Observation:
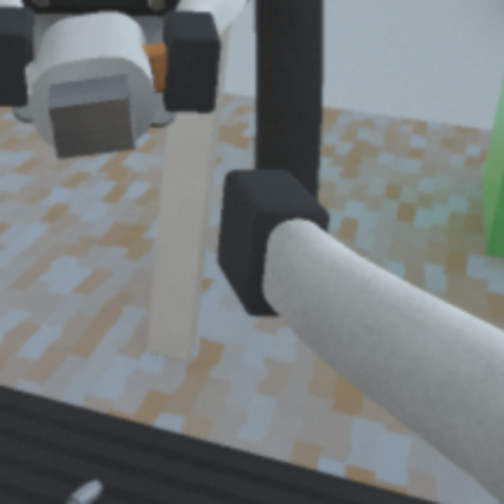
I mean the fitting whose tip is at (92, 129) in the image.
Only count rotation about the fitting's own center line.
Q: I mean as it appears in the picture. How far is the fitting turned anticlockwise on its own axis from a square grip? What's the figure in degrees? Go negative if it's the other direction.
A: 10

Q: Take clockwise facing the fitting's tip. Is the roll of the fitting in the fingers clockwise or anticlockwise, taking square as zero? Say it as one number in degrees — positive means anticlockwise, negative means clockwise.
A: 10
